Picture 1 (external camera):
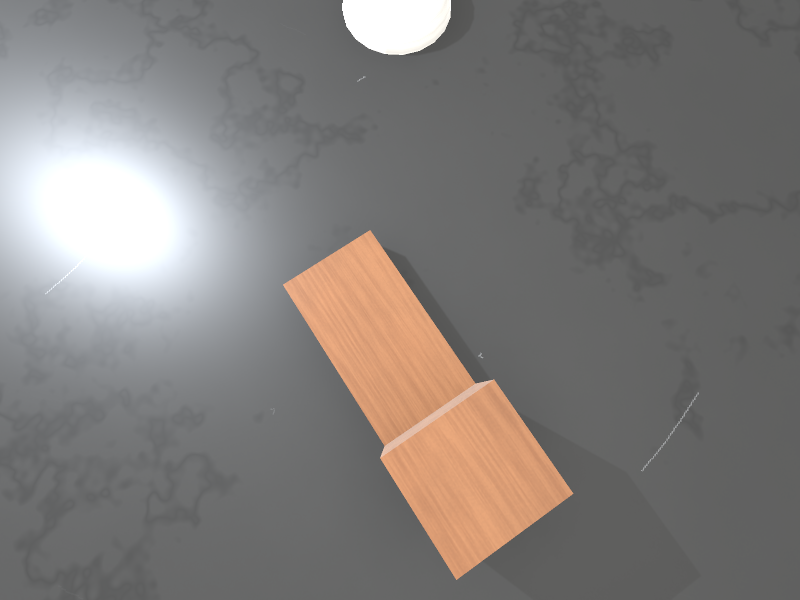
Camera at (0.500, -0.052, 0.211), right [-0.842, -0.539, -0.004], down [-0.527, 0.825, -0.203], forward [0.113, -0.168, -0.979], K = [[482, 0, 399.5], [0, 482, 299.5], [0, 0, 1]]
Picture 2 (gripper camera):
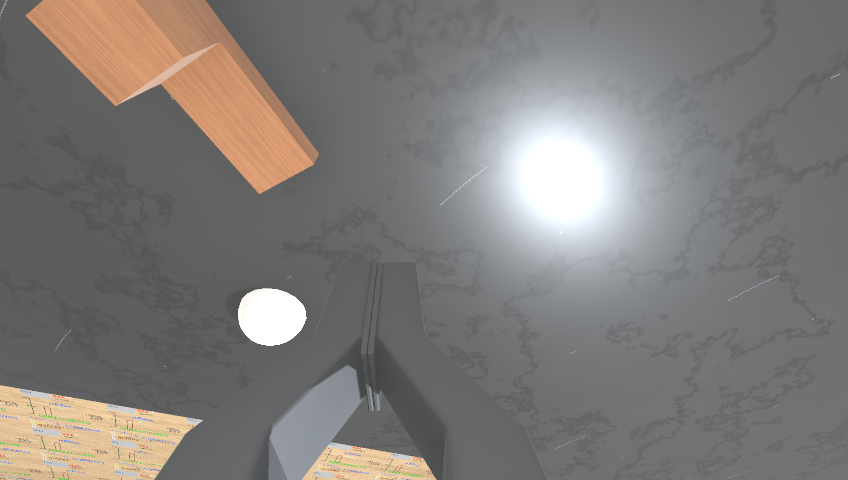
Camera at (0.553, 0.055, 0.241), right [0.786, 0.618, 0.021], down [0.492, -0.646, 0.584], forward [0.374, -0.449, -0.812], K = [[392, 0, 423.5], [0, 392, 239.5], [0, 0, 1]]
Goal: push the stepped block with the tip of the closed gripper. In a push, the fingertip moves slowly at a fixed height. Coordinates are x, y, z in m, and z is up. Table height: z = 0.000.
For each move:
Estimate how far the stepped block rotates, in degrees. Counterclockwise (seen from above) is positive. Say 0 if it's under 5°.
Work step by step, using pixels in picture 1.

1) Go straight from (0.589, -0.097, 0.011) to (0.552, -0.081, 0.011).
Center of mass: (430, 413)
Path: (287, 200) to (336, 274)
The line of the push goes through the center of mass.
That leaves almost no lever to turn it.
Answer: 0
